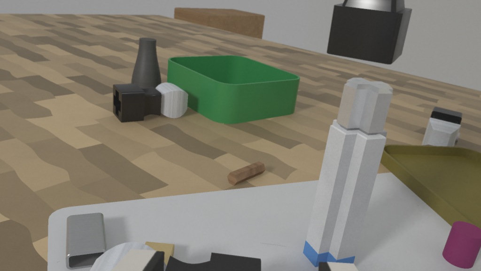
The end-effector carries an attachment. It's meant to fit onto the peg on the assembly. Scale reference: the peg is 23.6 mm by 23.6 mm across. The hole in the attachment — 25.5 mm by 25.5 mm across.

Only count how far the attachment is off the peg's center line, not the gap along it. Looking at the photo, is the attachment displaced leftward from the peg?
Yes
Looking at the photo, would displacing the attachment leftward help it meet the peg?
No
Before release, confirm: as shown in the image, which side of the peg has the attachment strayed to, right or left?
Left
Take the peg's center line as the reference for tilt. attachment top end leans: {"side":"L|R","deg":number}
{"side":"L","deg":2}
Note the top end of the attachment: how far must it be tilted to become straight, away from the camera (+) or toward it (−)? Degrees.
3°
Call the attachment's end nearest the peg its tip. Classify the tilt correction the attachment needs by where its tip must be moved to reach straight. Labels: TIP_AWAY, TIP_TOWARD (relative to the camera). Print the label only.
TIP_TOWARD
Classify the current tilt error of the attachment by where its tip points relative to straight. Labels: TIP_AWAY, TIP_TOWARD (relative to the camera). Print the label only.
TIP_AWAY
